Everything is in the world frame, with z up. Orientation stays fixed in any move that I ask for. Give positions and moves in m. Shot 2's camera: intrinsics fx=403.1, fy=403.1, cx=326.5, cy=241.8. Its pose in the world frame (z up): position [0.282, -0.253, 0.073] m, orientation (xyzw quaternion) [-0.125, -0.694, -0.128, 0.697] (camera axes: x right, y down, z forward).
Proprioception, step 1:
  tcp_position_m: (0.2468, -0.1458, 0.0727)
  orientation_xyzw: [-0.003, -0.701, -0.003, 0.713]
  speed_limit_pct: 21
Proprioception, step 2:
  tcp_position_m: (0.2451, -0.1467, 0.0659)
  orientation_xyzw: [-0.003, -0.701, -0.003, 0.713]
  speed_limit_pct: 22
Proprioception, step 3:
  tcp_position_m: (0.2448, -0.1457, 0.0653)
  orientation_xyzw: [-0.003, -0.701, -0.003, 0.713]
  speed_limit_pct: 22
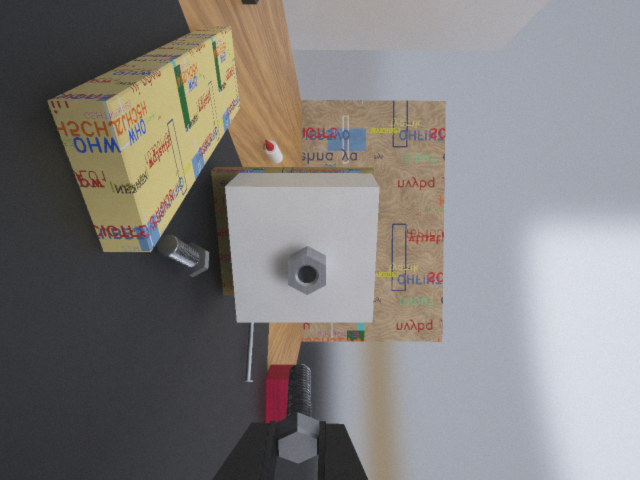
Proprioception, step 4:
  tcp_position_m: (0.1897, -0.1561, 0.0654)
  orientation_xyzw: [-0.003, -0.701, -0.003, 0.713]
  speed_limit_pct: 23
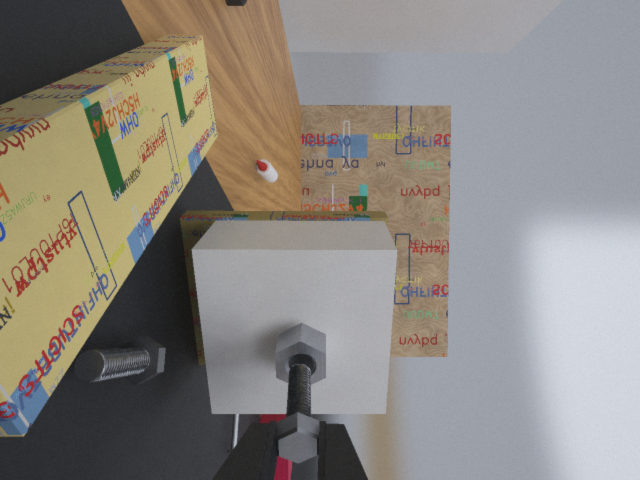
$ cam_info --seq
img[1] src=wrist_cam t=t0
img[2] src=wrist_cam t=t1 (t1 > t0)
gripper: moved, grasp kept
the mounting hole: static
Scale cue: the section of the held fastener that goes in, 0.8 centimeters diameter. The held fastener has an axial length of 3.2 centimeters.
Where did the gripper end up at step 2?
(0.2451, -0.1467, 0.0659)

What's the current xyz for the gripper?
(0.1897, -0.1561, 0.0654)

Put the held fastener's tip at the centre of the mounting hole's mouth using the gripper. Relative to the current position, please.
(-0.0031, -0.0002, 0.0002)
